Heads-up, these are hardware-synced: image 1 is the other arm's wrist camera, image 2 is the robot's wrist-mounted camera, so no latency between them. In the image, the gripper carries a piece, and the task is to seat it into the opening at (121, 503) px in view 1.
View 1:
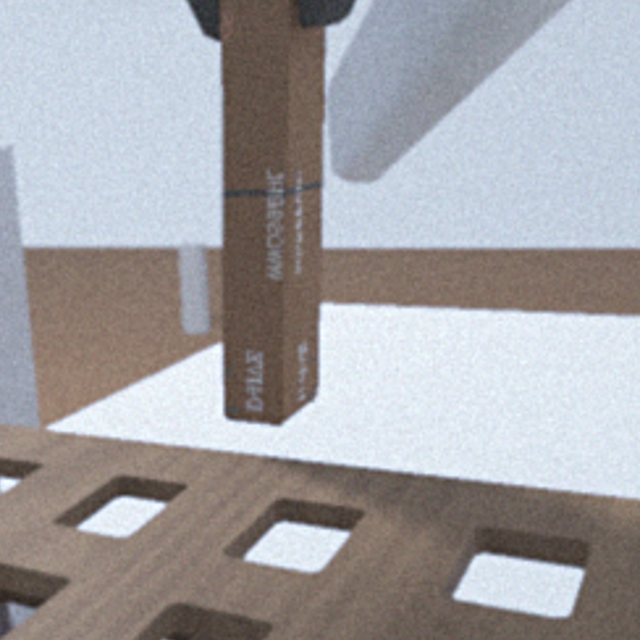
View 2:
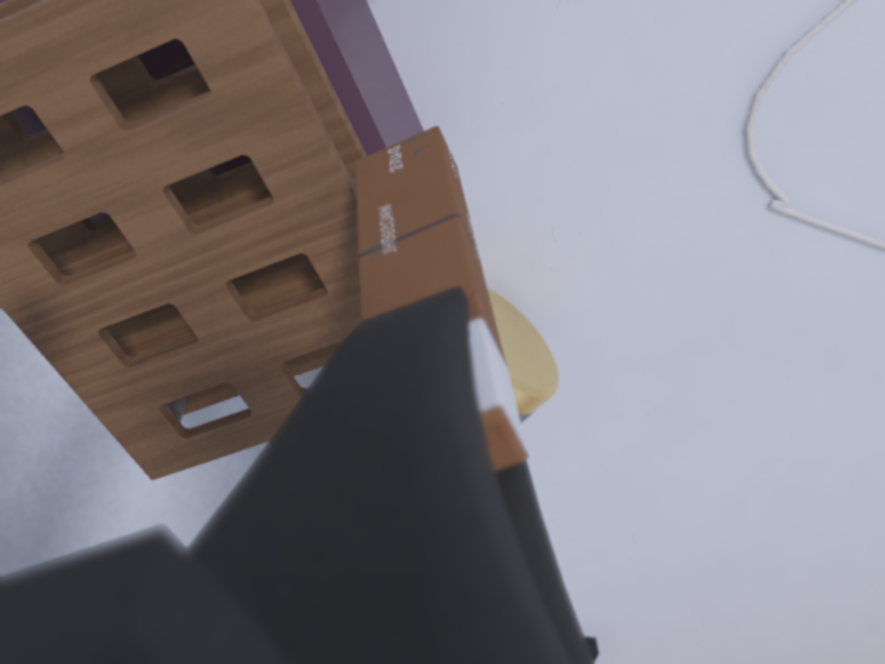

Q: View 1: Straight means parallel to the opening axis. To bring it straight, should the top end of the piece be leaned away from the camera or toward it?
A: Lean it 2 degrees toward the camera.
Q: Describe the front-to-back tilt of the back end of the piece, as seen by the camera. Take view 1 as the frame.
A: Leaning away from the camera
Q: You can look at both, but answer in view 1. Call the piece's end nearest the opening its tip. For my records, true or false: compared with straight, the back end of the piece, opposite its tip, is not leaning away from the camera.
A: False
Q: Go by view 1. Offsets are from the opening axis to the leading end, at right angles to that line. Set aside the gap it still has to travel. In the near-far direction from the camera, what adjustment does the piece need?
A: Move it nearer the camera.
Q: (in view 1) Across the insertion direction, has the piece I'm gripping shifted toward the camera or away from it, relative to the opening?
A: It has shifted away from the camera.
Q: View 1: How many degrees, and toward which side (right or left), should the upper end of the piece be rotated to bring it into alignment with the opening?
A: 2° to the left
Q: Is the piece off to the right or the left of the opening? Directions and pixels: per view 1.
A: It's off to the right.
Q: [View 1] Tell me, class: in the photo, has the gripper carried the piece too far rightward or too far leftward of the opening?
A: It has carried it too far rightward.
